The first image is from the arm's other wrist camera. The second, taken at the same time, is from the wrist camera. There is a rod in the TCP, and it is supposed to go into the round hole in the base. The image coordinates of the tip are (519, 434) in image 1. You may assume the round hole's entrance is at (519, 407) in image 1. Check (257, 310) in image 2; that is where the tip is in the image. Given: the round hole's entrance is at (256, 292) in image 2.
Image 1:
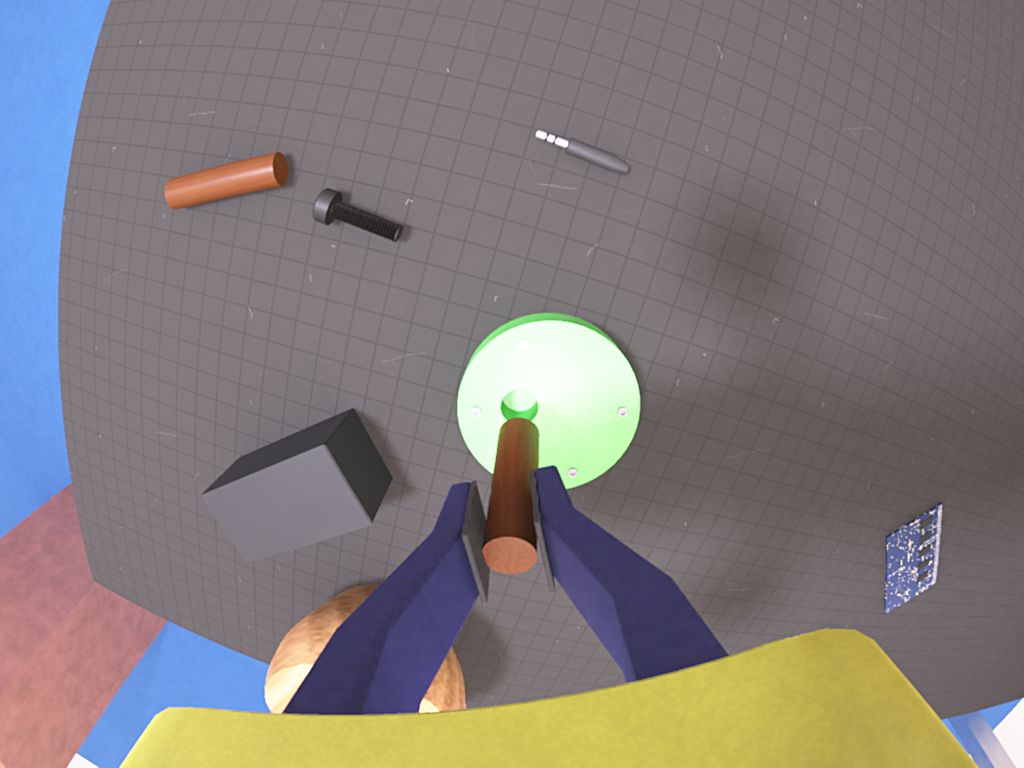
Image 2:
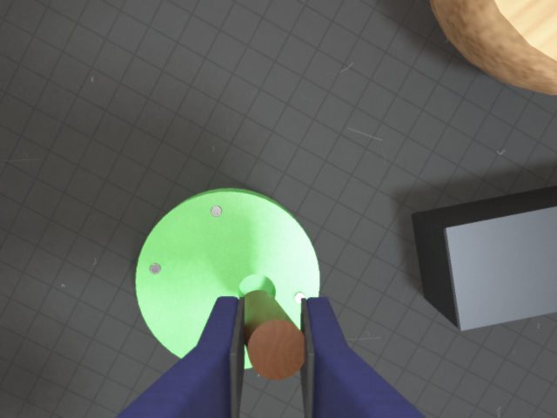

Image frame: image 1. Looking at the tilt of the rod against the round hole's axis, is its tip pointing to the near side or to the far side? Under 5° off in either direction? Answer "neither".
Near side

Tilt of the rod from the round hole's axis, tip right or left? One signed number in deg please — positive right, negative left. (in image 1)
2

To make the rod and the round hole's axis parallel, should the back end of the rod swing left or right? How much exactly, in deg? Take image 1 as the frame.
Right, 2°

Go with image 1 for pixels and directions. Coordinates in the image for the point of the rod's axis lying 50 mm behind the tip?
(511, 529)

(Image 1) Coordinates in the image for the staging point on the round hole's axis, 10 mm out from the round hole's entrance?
(519, 416)

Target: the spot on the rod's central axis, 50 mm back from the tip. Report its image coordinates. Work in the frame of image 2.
(272, 340)

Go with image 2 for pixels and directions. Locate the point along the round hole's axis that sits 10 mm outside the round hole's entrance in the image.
(257, 299)

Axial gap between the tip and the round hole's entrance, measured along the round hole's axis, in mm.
26.0 mm

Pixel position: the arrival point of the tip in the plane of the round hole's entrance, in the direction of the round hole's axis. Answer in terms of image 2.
(257, 290)

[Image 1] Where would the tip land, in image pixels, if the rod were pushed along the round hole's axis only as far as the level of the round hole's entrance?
(519, 409)

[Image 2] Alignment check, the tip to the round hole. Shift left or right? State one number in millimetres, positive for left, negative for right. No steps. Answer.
0.1
